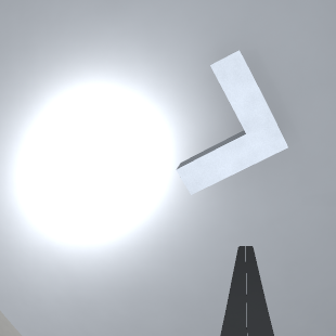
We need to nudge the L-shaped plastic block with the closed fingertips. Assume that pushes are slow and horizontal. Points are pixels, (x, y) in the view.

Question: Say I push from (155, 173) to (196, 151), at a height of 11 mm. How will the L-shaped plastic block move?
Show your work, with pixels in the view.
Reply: In the view, it goes mostly right.
The center of mass is at (236, 130).
The push's line passes through the center of mass.
Pushing right, through the center of mass, slides it with almost no turn.
Answer: It slides along with almost no turn.
